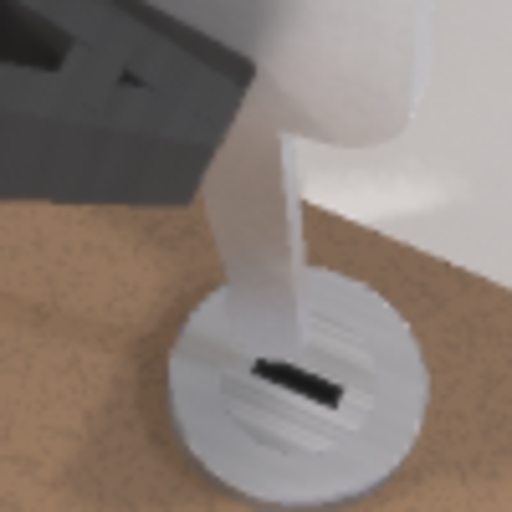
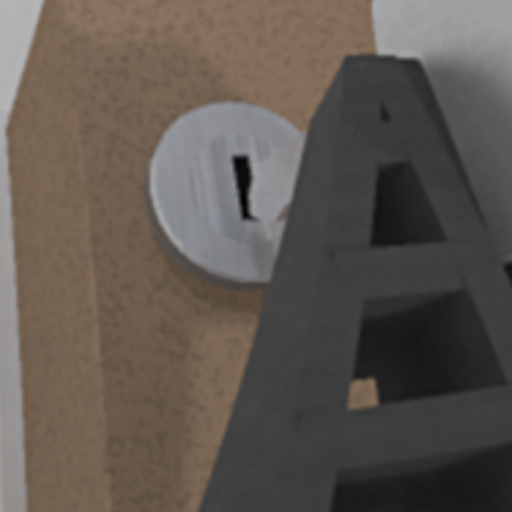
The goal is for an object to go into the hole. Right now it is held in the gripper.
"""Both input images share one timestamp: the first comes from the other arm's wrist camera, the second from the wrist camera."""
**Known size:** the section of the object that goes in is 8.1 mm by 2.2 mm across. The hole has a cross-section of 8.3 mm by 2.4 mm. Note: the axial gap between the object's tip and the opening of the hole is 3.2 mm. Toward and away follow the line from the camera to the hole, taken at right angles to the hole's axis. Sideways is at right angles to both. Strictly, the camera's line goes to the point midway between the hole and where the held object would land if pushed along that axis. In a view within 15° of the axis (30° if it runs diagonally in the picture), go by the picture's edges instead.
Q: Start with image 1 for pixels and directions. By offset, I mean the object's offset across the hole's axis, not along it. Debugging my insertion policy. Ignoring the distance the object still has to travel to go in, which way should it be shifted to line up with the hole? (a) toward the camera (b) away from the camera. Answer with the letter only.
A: a
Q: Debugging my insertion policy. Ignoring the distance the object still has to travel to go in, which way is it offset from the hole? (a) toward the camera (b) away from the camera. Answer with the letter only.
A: b
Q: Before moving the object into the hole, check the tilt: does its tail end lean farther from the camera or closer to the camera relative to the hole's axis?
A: farther
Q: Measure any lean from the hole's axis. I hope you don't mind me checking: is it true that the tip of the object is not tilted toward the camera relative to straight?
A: No
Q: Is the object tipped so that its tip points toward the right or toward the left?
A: Its tip points toward the right.
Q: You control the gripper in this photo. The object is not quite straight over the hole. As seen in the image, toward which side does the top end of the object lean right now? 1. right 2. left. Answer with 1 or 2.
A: 2
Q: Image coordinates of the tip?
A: (265, 347)
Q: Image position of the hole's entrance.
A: (298, 380)
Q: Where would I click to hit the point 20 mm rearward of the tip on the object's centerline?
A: (247, 210)
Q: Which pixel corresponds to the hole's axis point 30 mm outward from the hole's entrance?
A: (349, 197)
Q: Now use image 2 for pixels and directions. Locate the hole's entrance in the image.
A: (245, 187)
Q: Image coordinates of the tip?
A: (259, 205)
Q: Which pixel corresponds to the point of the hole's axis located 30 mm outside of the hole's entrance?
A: (350, 54)
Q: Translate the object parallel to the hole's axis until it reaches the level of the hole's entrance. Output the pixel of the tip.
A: (249, 215)
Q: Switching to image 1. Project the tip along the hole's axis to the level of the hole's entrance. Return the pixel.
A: (261, 363)
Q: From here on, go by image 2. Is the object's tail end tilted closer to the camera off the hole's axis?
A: yes
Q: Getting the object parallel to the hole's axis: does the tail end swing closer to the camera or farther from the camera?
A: farther
